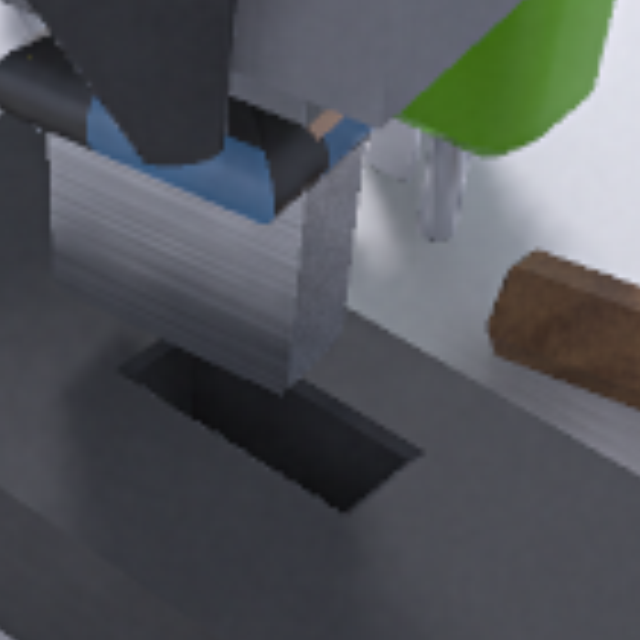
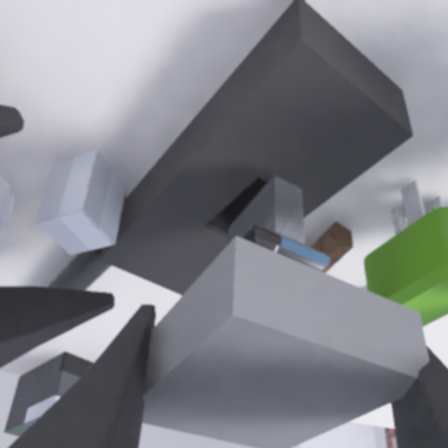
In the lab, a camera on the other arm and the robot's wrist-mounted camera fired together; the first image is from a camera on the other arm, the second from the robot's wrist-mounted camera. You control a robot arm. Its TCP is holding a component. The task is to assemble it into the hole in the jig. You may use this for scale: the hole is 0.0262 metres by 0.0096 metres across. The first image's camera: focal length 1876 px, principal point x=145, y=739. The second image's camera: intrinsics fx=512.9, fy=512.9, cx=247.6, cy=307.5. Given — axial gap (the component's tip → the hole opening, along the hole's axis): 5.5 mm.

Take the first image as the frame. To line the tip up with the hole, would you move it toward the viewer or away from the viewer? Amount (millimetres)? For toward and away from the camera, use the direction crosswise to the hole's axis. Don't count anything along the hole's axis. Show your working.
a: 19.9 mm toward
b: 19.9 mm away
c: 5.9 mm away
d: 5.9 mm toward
The first image: tip at x=195, y=316, hole at x=268, y=410
The second image: tip at x=263, y=207, hole at x=244, y=210
Let g be the gap along the axis, d the offset away from the first image's camera, and s the offset to the right in the first image
s ≈ -7.4 mm
In the first image it looks 7.9 mm out along the axis: 0.75 g + 0.66 d + 0.02 s = 7.9
In the second image it looks 5.8 mm across the axis (right is positive): 1.0 d + 0.01 s = 5.8
Solving: g = 5.6 mm, d = 5.9 mm
=> d

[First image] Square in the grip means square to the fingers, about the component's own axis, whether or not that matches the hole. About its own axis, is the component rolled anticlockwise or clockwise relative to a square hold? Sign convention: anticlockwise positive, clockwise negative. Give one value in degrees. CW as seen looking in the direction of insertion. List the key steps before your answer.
Across its tip, its midline runs from x=88, y=267 to x=308, y=368
Square in the fingers, that would run from x=63, y=306 to x=328, y=327
So it's rolled about 29° clockwise
=> -29

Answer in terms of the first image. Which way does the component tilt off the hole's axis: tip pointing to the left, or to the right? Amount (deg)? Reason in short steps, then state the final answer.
Tip at x=195, y=316
10 mm back along its center line: x=199, y=226
If it were straight, that would be at x=200, y=226
The difference has a component of 1.4 px to the left
At about 11.3 px/mm, that's 1.4 / 11.3 = 0.1 mm
Its back end leans asin(0.1 / 10) = 1° that way, so its tip points to the right
=> Right, 1°

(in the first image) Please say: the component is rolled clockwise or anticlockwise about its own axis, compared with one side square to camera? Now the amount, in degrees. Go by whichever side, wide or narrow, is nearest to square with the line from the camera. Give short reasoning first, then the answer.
Across its tip, its midline runs from x=88, y=267 to x=308, y=368
Square to the camera, that would run from x=62, y=311 to x=328, y=321
So it's rolled about 33° clockwise
=> Clockwise, 33°

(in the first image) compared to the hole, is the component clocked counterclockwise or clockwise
counterclockwise

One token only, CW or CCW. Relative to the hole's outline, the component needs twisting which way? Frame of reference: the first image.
CW
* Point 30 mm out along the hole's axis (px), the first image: x=296, y=126
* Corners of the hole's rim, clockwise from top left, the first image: x=129, y=369, x=197, y=323, x=411, y=452, x=345, y=506
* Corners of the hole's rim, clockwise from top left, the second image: x=207, y=225, x=258, y=179, x=283, y=194, x=231, y=237
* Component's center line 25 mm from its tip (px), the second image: x=263, y=274
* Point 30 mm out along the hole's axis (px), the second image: x=241, y=288
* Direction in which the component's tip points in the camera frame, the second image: [0.02, -0.84, 0.55]
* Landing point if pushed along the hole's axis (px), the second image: x=263, y=194
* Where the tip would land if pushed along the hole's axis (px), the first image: x=192, y=363
